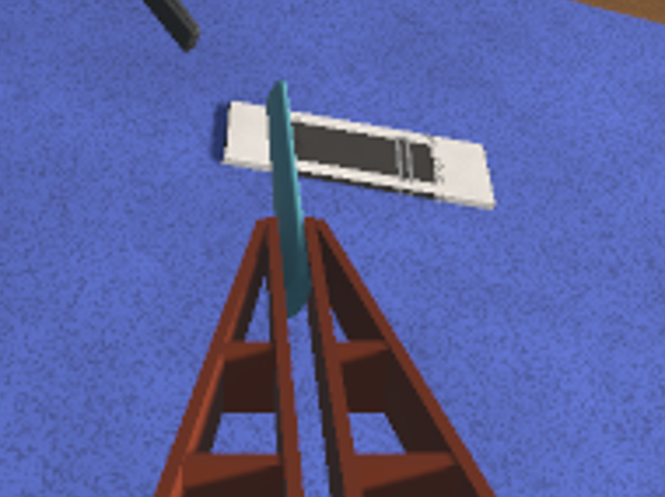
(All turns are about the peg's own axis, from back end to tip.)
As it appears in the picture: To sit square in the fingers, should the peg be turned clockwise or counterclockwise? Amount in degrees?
counterclockwise, 18.9°
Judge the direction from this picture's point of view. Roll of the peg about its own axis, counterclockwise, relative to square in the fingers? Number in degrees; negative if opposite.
-18.9
